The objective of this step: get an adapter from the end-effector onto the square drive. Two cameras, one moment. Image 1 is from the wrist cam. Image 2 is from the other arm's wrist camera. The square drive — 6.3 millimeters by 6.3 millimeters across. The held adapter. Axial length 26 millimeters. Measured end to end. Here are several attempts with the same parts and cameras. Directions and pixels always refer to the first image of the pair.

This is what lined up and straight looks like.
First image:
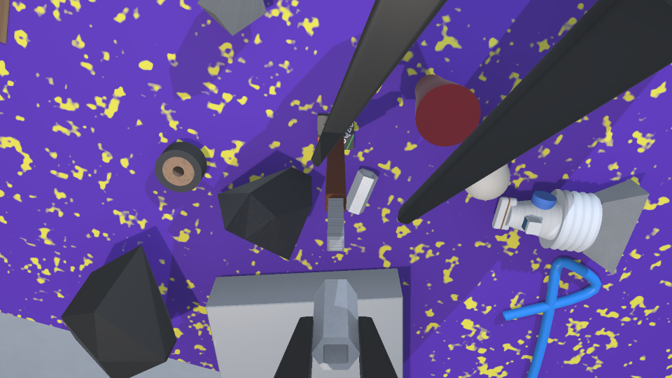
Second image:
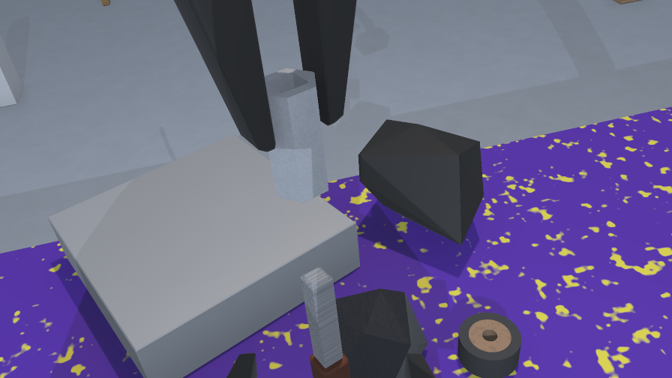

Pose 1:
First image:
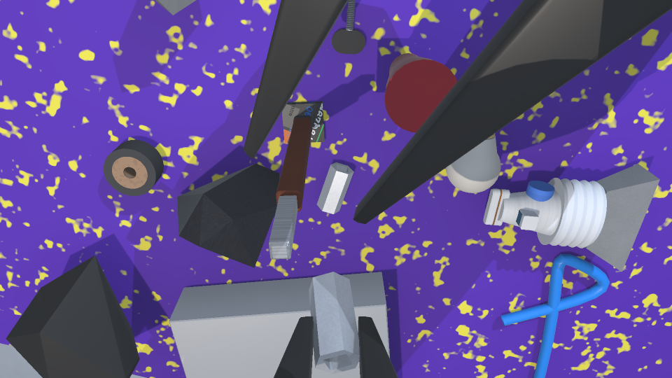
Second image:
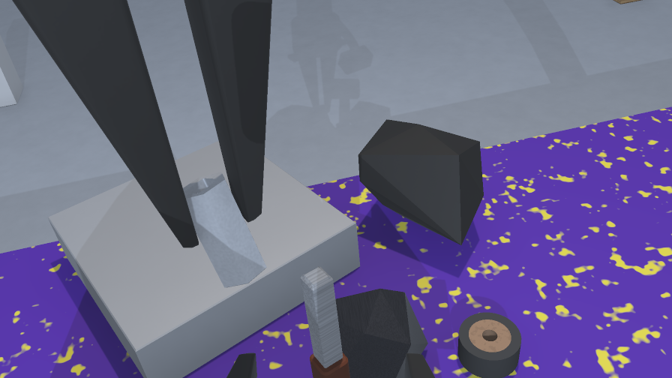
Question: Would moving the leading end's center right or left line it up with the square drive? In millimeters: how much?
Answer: Left, 16.1 mm
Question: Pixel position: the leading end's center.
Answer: (328, 284)
